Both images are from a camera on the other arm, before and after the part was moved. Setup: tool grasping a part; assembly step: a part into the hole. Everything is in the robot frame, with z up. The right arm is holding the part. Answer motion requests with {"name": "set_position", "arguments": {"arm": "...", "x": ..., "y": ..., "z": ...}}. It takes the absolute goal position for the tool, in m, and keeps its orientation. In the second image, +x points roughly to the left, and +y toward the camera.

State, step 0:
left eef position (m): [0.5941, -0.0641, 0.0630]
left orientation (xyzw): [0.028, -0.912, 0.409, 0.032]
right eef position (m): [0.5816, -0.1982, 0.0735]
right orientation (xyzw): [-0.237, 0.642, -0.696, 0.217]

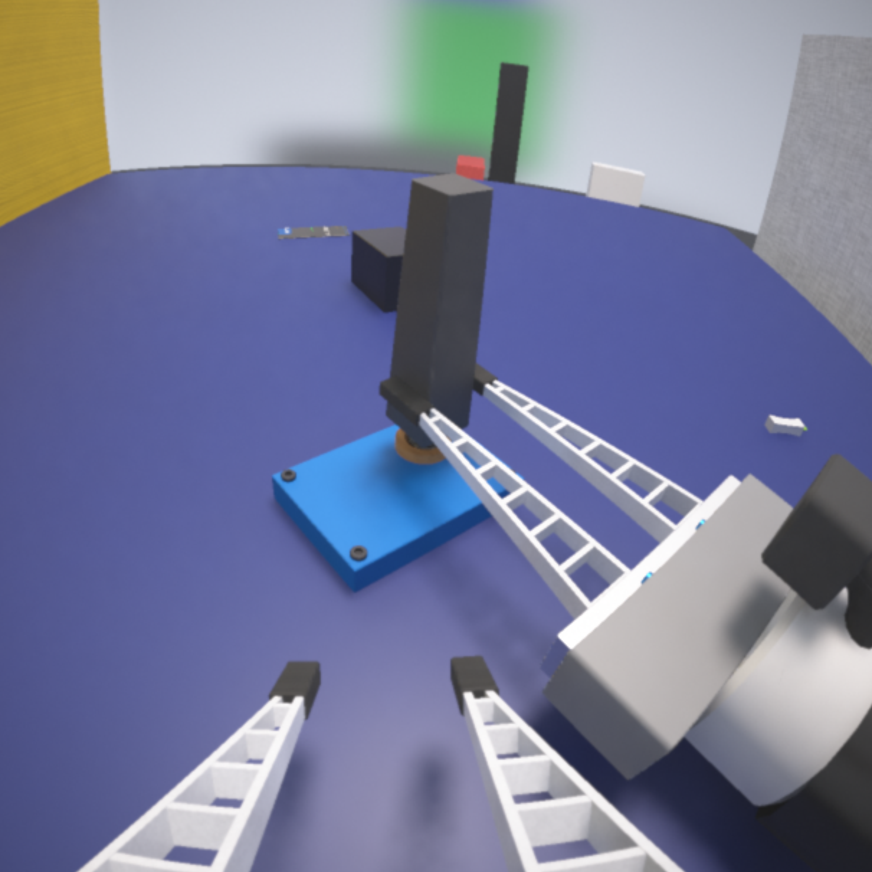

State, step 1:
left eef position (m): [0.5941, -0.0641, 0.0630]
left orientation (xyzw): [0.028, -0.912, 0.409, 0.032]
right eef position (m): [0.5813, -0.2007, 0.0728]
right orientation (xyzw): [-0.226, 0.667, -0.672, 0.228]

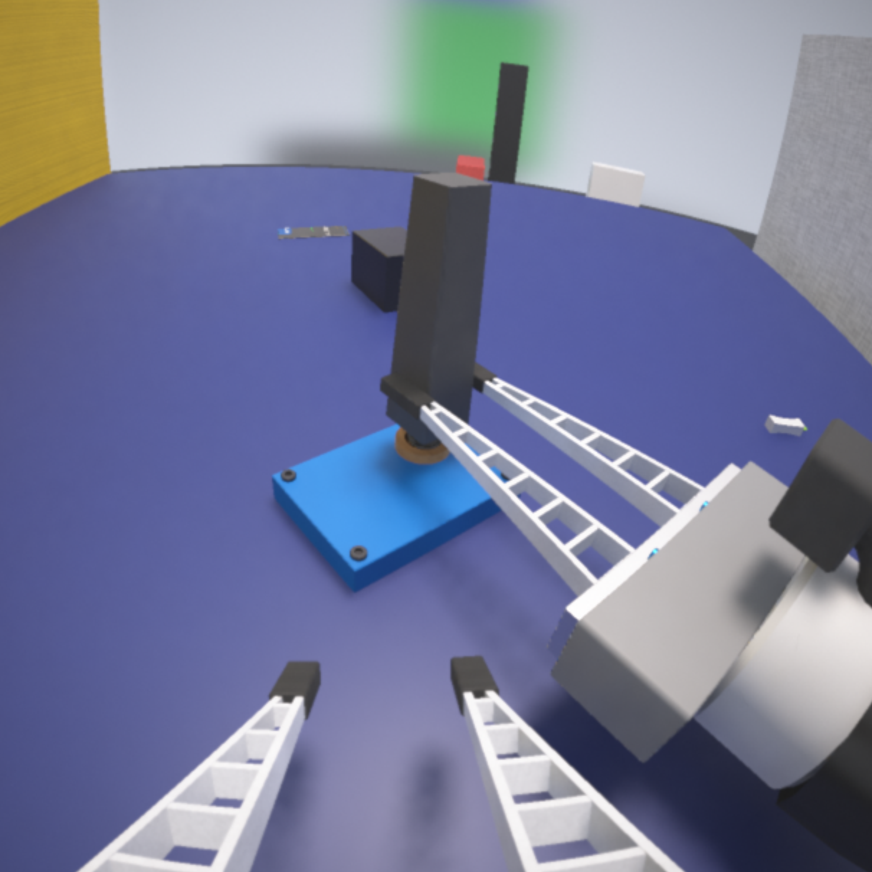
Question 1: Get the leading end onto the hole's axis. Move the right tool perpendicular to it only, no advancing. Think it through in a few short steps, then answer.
Now at [0.5813, -0.2007, 0.0728]
Move by [0.0005, -0.0016, 0.0000]
x: 0.5813 + 0.0005 = 0.5818
y: -0.2007 - 0.0016 = -0.2023
z: 0.0728 + 0.0000 = 0.0728
=> {"name": "set_position", "arguments": {"arm": "right", "x": 0.5818, "y": -0.2023, "z": 0.0728}}

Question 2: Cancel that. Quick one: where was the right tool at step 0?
[0.5816, -0.1982, 0.0735]
